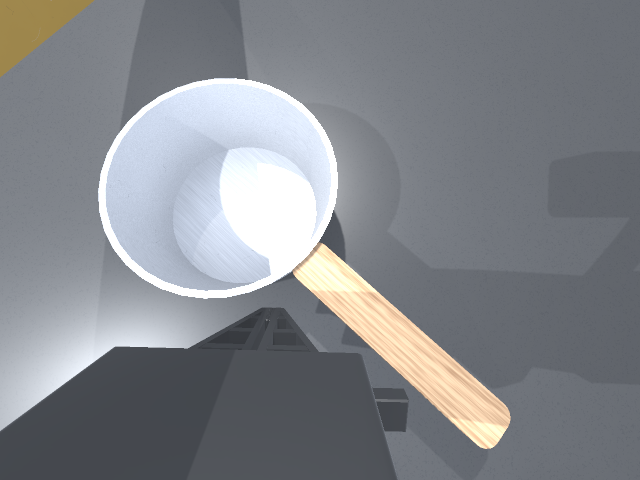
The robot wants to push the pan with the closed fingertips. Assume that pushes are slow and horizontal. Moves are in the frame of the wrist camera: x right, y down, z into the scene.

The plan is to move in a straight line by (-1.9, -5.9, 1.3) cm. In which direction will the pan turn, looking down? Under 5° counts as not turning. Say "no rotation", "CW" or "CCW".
no rotation

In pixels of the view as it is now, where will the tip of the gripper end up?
(243, 212)

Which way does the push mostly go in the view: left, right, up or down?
up

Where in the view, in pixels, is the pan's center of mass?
(247, 210)
